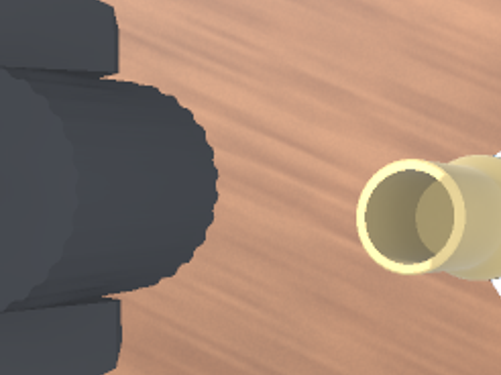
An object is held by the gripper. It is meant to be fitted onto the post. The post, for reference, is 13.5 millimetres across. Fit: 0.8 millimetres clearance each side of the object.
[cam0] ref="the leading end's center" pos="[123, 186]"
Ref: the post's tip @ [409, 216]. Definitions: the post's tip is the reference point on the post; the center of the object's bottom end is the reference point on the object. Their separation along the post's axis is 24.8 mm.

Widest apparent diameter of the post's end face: 116 px
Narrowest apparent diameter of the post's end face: 108 px
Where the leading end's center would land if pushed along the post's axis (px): [259, 192]

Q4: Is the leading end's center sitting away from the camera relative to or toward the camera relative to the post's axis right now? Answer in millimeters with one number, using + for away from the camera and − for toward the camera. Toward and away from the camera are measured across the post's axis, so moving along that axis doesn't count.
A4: 19.2

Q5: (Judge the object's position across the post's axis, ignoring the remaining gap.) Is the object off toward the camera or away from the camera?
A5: away from the camera

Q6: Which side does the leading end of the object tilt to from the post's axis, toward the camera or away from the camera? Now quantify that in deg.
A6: 0°

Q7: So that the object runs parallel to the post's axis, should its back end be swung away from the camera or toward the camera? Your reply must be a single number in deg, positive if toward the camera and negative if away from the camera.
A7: 0

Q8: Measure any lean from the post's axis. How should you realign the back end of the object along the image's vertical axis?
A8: Tilt it up

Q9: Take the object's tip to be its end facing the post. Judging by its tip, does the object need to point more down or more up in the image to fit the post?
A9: down
